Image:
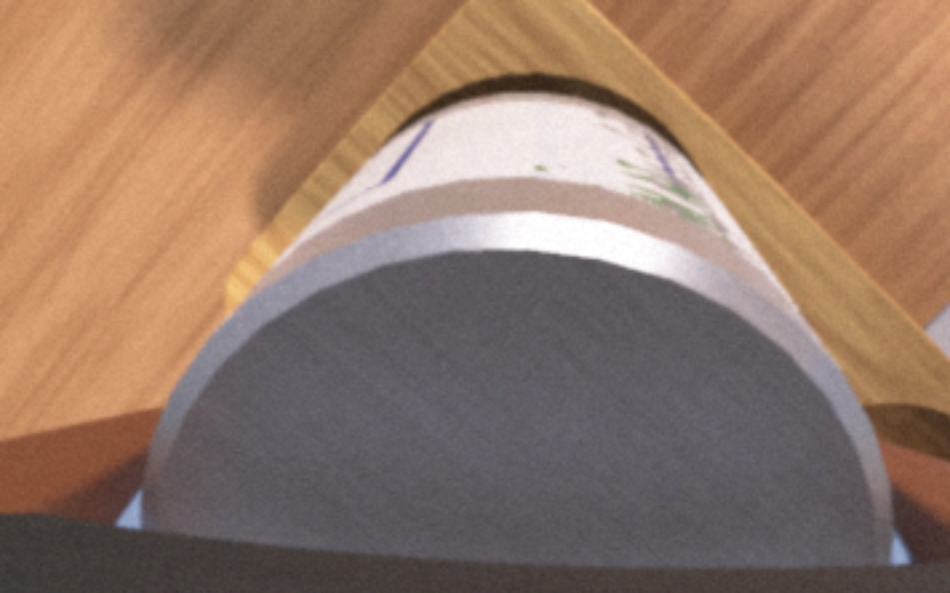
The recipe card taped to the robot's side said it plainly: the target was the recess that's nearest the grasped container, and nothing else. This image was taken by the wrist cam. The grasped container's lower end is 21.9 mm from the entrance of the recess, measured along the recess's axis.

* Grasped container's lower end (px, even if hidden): [528, 303]
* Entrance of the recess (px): [532, 263]
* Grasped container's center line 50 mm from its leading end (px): [520, 451]
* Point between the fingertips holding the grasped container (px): [520, 452]
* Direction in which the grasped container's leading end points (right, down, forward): [-0.02, -0.20, 0.98]
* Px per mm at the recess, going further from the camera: 5.6
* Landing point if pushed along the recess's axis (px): [530, 263]
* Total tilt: 0°
